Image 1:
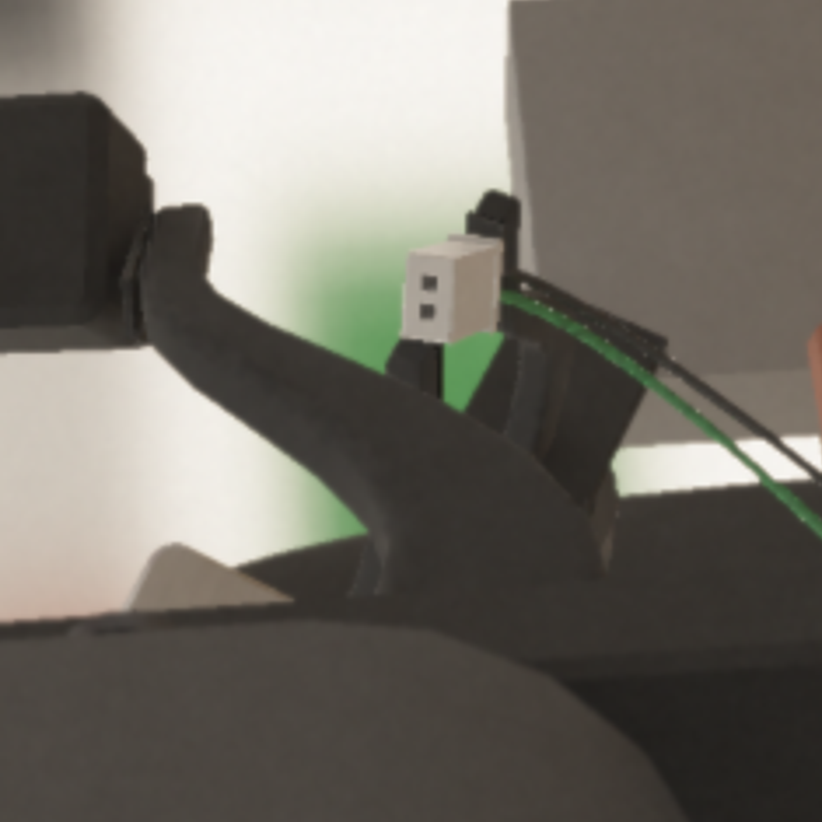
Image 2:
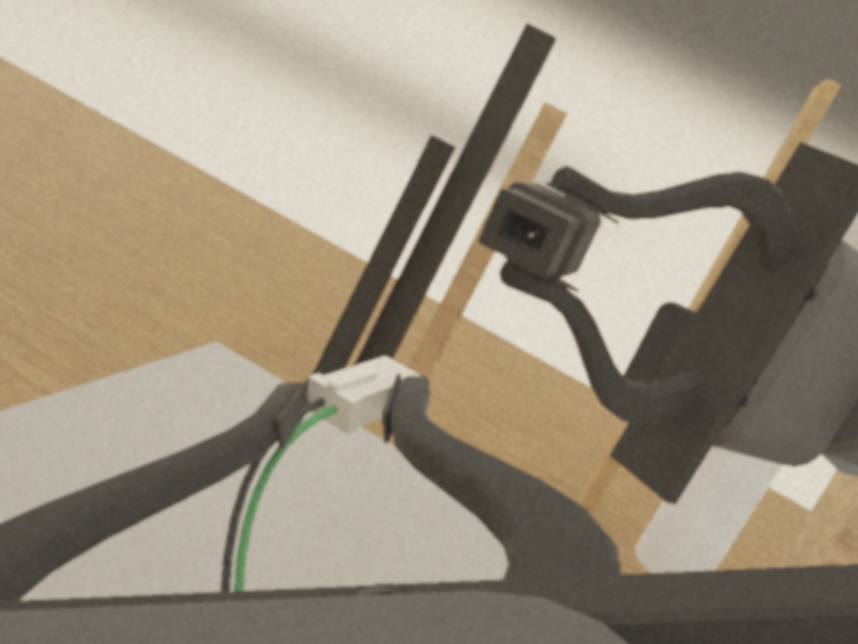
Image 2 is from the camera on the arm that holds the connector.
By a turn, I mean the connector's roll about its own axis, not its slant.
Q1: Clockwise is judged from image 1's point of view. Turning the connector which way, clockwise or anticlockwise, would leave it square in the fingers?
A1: Clockwise
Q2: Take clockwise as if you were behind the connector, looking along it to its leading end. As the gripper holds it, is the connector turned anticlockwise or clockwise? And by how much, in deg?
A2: Clockwise, 16°
